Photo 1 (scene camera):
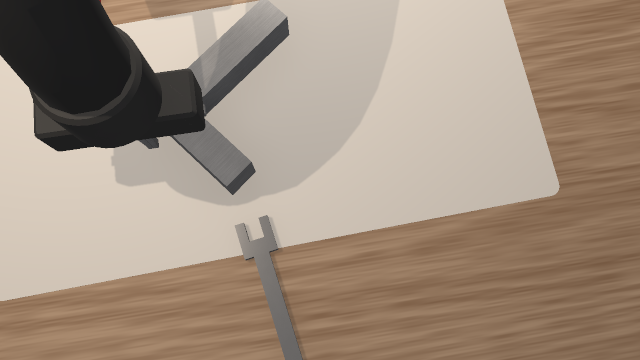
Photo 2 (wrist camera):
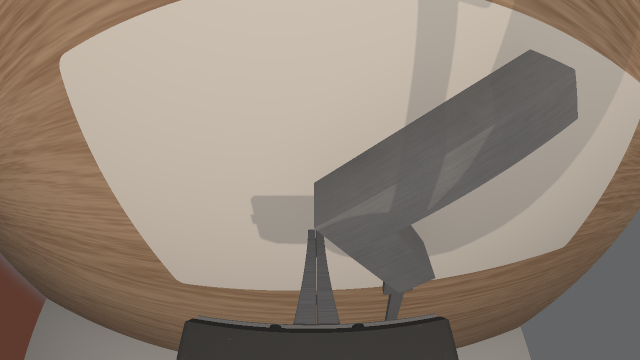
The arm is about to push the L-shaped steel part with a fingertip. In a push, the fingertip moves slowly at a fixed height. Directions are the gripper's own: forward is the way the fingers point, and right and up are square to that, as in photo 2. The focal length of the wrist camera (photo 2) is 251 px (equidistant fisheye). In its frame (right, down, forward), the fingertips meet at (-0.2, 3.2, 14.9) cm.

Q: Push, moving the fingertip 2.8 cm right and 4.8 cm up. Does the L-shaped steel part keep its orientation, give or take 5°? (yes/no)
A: no

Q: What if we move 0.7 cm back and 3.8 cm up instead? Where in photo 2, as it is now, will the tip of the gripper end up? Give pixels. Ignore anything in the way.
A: (315, 192)
